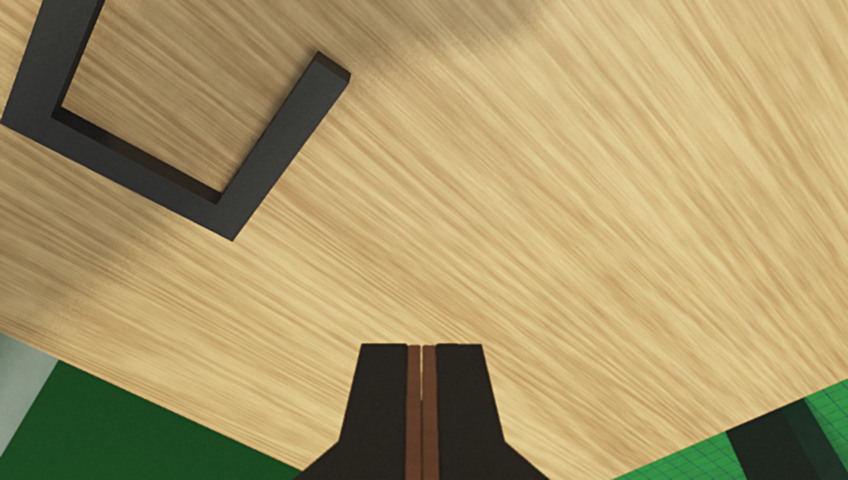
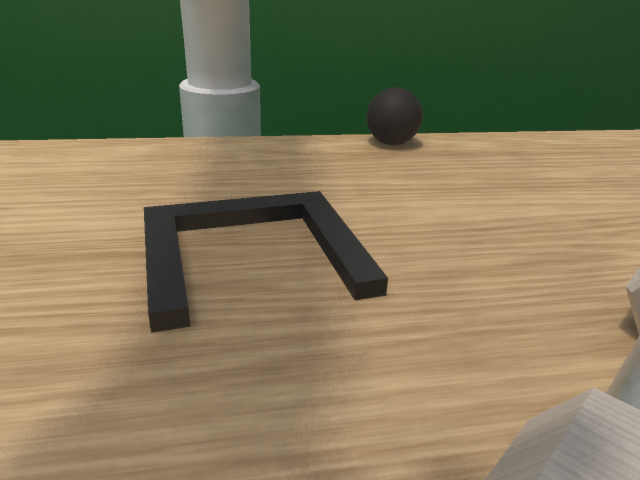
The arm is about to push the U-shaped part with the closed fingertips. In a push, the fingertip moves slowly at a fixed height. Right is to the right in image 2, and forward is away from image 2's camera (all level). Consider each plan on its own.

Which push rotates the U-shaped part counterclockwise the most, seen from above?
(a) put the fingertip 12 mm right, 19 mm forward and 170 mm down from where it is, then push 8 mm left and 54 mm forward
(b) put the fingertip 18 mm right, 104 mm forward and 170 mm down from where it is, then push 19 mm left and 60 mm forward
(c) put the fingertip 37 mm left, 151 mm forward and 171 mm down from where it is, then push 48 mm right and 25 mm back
(c)

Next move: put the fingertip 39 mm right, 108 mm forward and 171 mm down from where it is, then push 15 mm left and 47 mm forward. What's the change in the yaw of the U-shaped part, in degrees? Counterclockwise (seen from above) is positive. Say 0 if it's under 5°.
0

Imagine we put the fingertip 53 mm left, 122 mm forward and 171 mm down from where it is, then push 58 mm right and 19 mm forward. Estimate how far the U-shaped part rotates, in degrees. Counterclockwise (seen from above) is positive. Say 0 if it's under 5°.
-19

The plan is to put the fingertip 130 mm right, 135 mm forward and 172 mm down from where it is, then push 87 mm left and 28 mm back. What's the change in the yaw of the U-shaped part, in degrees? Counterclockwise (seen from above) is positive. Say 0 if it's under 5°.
-11

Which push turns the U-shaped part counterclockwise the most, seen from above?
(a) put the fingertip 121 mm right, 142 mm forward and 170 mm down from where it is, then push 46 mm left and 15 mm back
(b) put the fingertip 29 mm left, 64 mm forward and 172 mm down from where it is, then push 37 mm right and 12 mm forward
(b)
